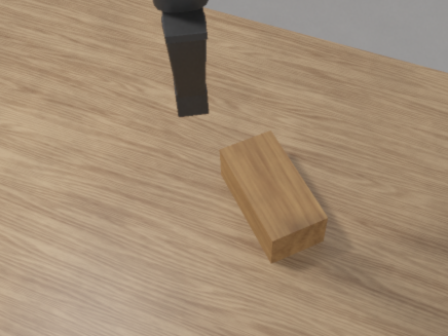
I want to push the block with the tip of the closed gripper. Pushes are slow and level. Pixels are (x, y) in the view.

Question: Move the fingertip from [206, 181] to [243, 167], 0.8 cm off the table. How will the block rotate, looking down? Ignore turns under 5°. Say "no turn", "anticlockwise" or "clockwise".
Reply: clockwise

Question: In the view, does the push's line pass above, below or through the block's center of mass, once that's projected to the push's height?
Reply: Above it

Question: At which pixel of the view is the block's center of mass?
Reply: [271, 194]

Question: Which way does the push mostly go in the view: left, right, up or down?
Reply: right
